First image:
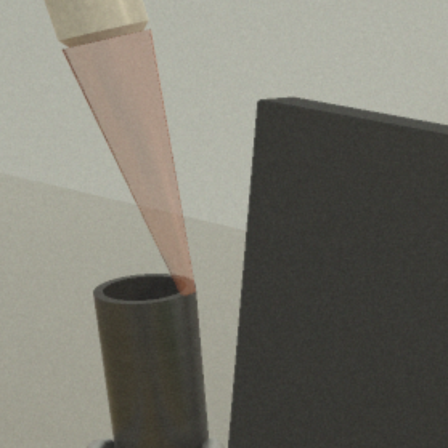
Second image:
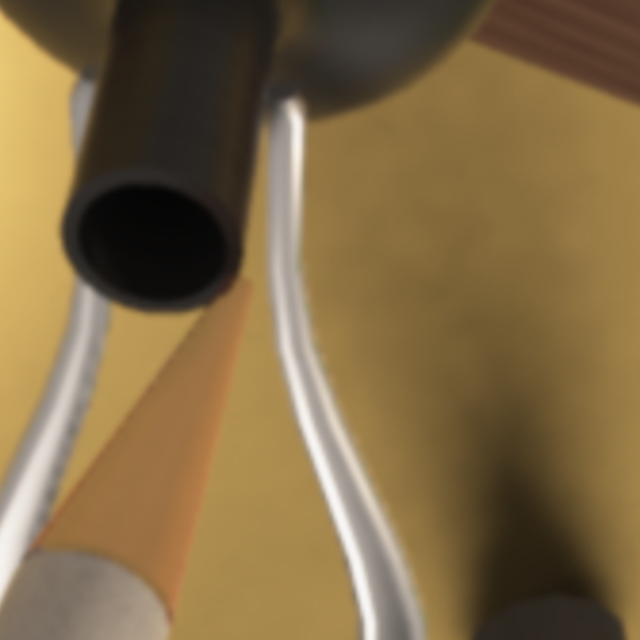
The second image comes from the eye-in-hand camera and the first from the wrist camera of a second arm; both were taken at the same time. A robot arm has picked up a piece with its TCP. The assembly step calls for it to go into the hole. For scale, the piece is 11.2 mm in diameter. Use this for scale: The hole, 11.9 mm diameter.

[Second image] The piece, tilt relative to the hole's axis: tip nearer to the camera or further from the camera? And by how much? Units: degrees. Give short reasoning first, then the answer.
If it were straight, the piece would be seen about 39° from end-on
It's seen about 44° from end-on
Its tail end leans 44 - 39 = 5° further from the camera, so its tip points nearer to the camera
Answer: 5° nearer
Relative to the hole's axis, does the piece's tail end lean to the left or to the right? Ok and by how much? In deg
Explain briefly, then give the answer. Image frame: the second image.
Tip at (240, 286)
30 mm back along its center line: (115, 552)
If it were straight, that would be at (201, 554)
The difference has a component of 84.7 px to the left
At about 14.39 px/mm, that's 84.7 / 14.39 = 5.9 mm
Its tail end leans asin(5.9 / 30) = 11° that way, so its tip points to the right
Answer: 11° left
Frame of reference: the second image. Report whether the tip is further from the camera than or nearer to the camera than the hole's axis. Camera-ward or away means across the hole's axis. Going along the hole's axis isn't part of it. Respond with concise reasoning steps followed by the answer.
The second image: tip at (240, 286), hole at (152, 244)
The first image: tip at (188, 292), hole at (145, 287)
Let g be the gap along the axis, d the offset away from the second image's camera, and s the offset to the right in the second image
s ≈ 7.4 mm
In the second image it looks 1.7 mm out along the axis: 0.62 g + 0.78 d - 0.03 s = 1.7
In the first image it looks -1.1 mm out along the axis: 0.96 g - 0.27 d - 0.12 s = -1.1
Solving: g = 0.4 mm, d = 2.2 mm
Answer: further
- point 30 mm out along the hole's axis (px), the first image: (120, 70)
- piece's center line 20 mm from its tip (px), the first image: (143, 152)
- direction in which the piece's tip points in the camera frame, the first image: [0.20, 0.89, 0.42]
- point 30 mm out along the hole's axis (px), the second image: (99, 511)
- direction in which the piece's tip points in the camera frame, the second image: [0.18, -0.73, 0.66]
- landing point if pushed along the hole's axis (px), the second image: (240, 283)
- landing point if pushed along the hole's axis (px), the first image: (188, 294)
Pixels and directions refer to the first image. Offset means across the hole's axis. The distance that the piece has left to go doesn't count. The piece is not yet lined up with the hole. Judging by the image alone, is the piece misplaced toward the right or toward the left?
Toward the right
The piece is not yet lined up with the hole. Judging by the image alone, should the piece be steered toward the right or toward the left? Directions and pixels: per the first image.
Toward the left
